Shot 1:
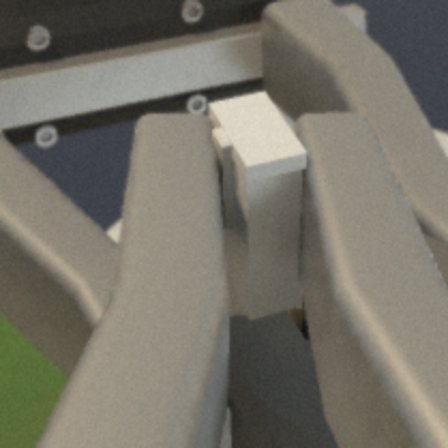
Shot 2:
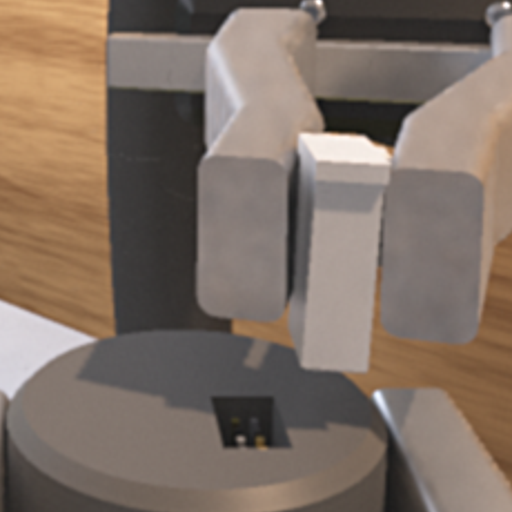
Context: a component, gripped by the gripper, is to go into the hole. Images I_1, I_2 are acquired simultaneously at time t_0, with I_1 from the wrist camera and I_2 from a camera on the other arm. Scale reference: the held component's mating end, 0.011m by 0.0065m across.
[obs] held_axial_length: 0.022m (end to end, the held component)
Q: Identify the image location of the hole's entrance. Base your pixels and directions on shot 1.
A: [309, 300]
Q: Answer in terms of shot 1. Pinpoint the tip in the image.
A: [259, 281]
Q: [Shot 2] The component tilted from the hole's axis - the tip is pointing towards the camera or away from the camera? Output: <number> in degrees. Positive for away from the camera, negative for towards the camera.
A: -1
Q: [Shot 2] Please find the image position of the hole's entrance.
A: [249, 420]
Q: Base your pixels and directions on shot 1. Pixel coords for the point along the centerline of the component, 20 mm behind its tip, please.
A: [256, 139]
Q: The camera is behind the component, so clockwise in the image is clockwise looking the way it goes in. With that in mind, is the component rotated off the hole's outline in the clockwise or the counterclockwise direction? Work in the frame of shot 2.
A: It's rotated off in the clockwise direction.
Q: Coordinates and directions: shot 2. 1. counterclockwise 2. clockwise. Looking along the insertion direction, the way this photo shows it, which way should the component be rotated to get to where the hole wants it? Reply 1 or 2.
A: 1
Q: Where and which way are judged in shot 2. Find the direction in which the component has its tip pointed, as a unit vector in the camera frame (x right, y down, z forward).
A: [-0.05, 0.99, 0.15]
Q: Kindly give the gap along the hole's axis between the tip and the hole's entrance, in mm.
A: 6.8 mm
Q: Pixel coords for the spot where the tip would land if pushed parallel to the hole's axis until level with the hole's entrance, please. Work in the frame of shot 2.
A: [323, 411]
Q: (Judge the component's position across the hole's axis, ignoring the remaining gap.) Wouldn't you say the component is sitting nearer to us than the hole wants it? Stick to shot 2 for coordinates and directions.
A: No
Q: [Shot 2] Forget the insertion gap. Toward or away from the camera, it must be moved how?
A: Toward the camera
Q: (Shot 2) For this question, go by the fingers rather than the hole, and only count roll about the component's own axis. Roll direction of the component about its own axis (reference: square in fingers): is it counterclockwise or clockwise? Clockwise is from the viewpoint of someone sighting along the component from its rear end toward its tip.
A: counterclockwise
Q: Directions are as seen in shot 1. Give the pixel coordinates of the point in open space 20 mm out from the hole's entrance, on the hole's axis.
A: [315, 162]
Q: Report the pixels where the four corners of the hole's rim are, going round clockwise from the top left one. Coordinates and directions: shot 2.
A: [209, 395], [273, 395], [293, 448], [223, 448]
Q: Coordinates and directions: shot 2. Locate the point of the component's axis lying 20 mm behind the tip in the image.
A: [340, 163]
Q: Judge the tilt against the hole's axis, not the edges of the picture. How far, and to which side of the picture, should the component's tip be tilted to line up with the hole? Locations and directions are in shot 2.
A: 2° to the right
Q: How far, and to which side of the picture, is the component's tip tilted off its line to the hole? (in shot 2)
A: 2° to the left
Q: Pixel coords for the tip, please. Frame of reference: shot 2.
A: [325, 350]
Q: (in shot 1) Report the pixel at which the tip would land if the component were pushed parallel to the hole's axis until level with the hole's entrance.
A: [257, 328]
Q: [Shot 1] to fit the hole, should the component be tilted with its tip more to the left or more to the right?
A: left
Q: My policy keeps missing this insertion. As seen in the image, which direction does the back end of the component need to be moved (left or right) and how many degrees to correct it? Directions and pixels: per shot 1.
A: Right, 2 degrees
